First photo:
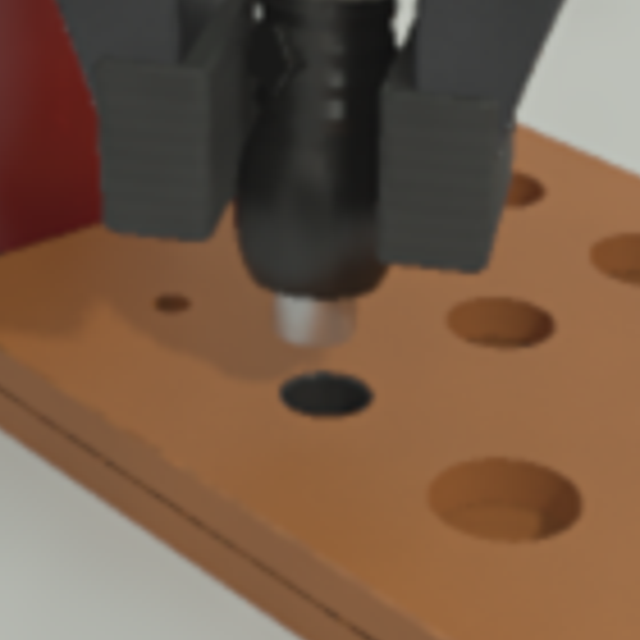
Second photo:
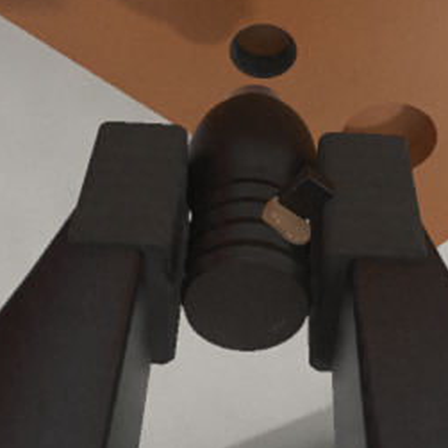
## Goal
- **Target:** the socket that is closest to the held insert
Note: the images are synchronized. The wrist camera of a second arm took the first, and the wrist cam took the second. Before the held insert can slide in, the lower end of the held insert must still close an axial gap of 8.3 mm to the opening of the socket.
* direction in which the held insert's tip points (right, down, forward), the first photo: [-0.08, 0.87, 0.48]
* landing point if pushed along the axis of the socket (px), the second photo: (256, 69)
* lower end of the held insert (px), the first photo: (313, 331)
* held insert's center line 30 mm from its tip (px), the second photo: (246, 293)
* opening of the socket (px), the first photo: (326, 394)
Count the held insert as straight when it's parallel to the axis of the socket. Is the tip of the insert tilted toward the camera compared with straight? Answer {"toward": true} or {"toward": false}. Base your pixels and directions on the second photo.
{"toward": false}
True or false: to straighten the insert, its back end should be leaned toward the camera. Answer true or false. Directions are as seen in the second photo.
false
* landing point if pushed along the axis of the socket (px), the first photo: (311, 409)
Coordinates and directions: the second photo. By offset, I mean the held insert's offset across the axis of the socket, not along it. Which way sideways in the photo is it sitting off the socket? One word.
left
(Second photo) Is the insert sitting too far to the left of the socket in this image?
Yes
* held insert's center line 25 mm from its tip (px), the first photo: (326, 61)
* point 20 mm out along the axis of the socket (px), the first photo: (331, 202)
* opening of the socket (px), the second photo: (263, 51)
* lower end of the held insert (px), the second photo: (253, 109)
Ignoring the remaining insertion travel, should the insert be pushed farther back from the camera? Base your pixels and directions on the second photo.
No.
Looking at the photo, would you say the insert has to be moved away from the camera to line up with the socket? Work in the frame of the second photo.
No
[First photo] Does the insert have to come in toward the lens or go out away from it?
out
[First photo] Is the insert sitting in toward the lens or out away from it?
in
